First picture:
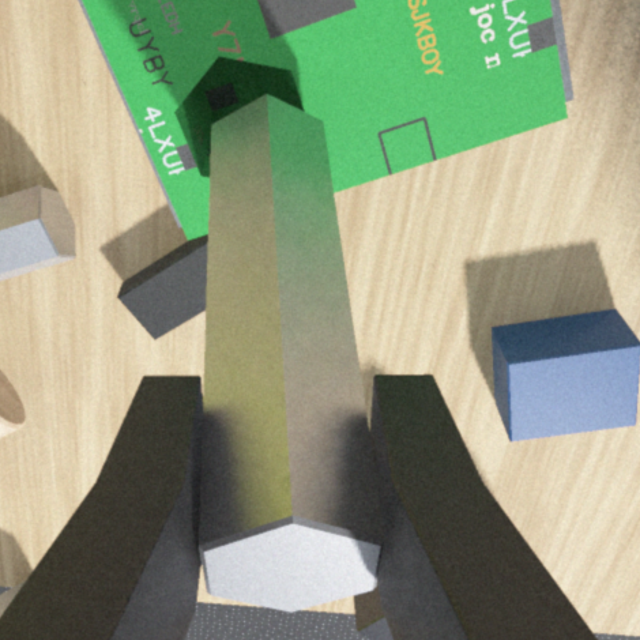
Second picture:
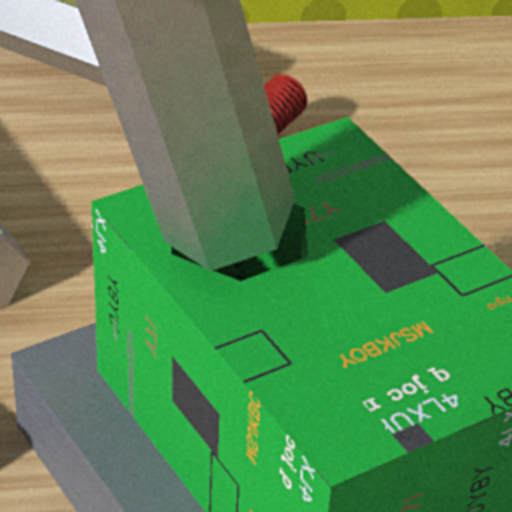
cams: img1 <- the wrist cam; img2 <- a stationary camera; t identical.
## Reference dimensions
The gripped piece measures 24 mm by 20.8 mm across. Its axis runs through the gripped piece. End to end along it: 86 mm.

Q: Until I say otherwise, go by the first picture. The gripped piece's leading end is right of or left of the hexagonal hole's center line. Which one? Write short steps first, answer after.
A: Tip at (267, 148), hexagonal hole at (244, 125)
Gap along the axis ≈ 6.0 mm
Pushed straight in, it lands at (268, 138)
Its miss has a component of 25.3 px right
Scale that way ≈ 5.05 px/mm
Offset = 25.3 / 5.05 = 5.0 mm
=> right
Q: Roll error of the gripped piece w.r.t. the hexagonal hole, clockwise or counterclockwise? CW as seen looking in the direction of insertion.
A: clockwise
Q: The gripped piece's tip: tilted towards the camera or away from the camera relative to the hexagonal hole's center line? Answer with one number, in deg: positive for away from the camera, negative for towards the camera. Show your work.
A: If it were straight, the gripped piece would be seen about 18° from end-on
It's seen about 34° from end-on
Its back end leans 34 - 18 = 16° away from the camera, so its tip points towards the camera
=> -16
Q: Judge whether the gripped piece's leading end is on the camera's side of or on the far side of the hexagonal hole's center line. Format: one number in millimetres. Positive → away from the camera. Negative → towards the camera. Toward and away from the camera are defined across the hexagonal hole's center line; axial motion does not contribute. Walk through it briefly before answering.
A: The first picture: tip at (267, 148), hexagonal hole at (244, 125)
The second picture: tip at (230, 222), hexagonal hole at (239, 230)
Let g be the gap along the axis, d the offset away from the first picture's camera, and s the offset to the right in the first picture
s ≈ 5.0 mm
In the first picture it looks 3.6 mm out along the axis: 0.29 g + 0.95 d - 0.05 s = 3.6
In the second picture it looks 1.4 mm out along the axis: 0.78 g - 0.08 d - 0.63 s = 1.4
Solving: g = 6.1 mm, d = 2.2 mm
=> 2.2
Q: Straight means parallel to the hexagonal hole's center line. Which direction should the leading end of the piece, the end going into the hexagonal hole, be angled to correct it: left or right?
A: right
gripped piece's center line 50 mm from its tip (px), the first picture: (278, 341)
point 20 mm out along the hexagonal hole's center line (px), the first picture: (239, 159)
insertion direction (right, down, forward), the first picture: [0.03, -0.52, 0.85]
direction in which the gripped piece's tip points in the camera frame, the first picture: [-0.02, -0.73, 0.68]
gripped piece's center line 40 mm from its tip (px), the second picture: (173, 45)
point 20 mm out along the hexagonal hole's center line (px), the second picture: (243, 139)
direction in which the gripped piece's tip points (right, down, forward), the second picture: [0.20, 0.62, 0.76]
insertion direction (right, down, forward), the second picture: [-0.05, 0.71, 0.70]
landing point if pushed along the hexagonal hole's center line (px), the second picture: (229, 248)
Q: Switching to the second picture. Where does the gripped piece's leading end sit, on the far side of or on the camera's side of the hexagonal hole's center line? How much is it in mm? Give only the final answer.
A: camera's side, 5.2 mm
